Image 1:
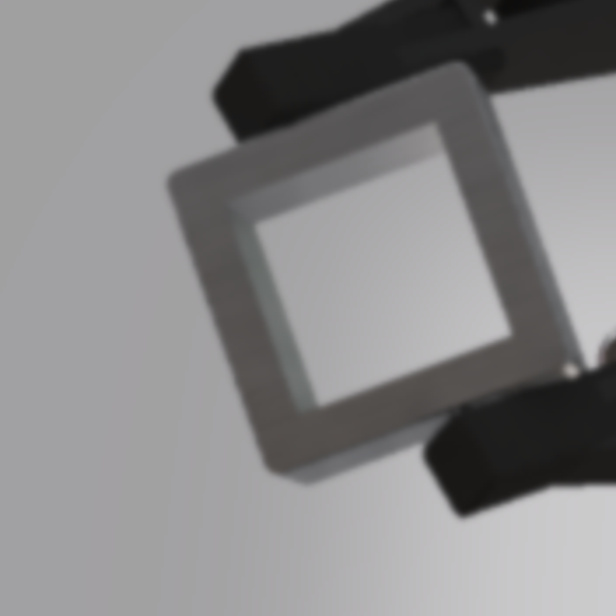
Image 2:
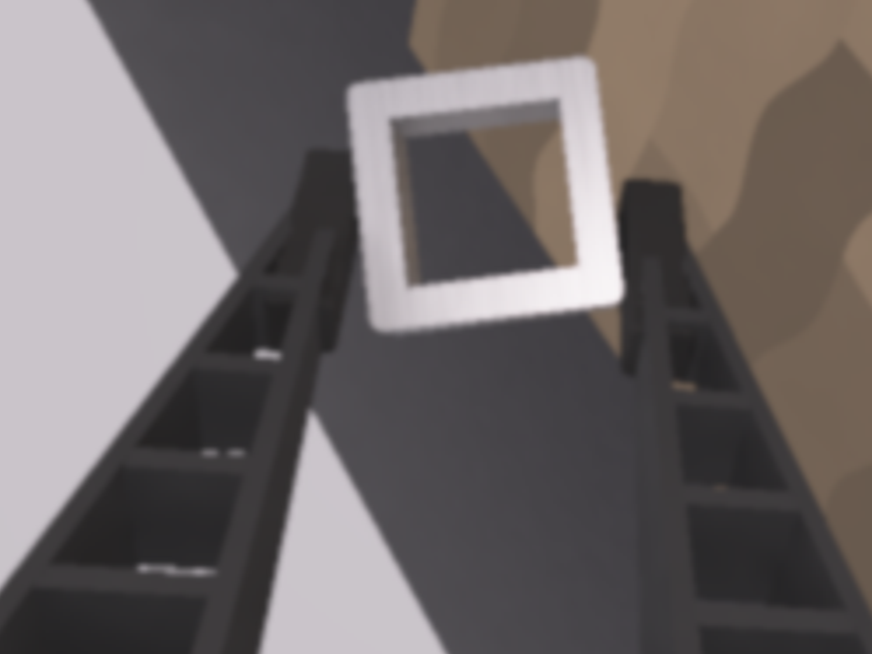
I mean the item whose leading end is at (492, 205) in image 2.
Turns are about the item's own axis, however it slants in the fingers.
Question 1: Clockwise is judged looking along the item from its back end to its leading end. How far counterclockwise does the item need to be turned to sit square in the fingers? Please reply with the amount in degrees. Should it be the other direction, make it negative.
-11

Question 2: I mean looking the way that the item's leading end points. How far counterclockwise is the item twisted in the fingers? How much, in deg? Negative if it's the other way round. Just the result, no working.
+11

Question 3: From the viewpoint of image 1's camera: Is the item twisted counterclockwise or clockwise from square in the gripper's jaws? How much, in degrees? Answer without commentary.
Clockwise, 11°

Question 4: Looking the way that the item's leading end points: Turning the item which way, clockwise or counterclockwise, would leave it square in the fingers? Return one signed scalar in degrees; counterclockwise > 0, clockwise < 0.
-11
